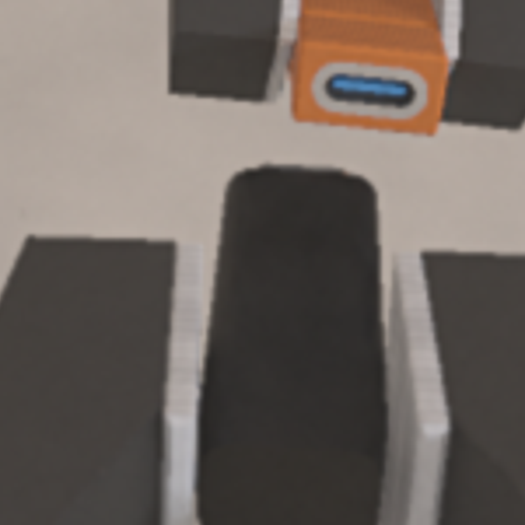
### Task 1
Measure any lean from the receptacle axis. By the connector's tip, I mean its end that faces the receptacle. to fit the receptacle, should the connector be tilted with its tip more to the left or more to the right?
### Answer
left
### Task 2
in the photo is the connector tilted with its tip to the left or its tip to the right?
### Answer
right
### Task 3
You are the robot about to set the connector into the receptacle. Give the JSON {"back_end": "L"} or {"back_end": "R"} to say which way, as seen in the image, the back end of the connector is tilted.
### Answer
{"back_end": "L"}
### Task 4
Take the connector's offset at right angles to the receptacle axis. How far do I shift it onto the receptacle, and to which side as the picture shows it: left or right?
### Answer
6.8 mm to the right
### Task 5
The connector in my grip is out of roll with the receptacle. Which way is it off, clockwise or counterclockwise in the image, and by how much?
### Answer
Counterclockwise, by 3.9°.
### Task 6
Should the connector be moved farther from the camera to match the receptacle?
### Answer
Yes
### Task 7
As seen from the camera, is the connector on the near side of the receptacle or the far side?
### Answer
near
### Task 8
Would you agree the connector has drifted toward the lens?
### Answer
Yes
